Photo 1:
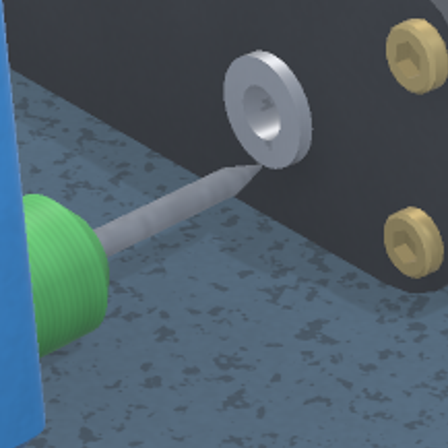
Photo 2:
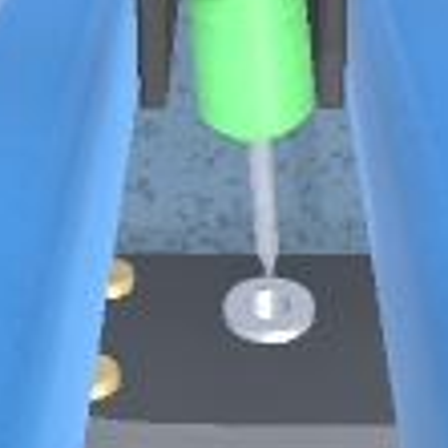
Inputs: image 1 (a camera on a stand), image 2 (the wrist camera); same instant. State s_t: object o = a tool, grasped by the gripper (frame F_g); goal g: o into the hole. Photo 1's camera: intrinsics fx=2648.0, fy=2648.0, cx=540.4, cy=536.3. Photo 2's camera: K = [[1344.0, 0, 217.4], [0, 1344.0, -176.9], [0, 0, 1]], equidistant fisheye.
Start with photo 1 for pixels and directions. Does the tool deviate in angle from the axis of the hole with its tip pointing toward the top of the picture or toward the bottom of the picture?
up
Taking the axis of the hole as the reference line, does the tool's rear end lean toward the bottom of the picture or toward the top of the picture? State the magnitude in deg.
3° down
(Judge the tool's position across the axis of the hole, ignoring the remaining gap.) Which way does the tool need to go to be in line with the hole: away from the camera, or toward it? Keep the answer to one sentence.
It needs to go toward the camera.
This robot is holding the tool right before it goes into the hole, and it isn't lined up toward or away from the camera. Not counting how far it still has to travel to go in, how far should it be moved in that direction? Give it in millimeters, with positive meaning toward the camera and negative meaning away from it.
+2.6 mm
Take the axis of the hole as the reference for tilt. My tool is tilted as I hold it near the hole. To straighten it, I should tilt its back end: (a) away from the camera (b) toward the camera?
a
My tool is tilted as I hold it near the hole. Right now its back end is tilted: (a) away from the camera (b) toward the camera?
b
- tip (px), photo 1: (260, 166)
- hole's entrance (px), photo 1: (261, 112)
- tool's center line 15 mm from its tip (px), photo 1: (117, 235)
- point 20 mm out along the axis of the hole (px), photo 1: (51, 194)
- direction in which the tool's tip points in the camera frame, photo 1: [0.65, -0.43, 0.62]
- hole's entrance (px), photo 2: (269, 304)
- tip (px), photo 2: (269, 275)
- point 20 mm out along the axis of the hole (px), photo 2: (271, 141)
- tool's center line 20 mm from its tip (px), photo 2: (256, 113)
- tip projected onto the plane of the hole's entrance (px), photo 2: (269, 276)
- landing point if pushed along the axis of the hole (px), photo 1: (262, 165)
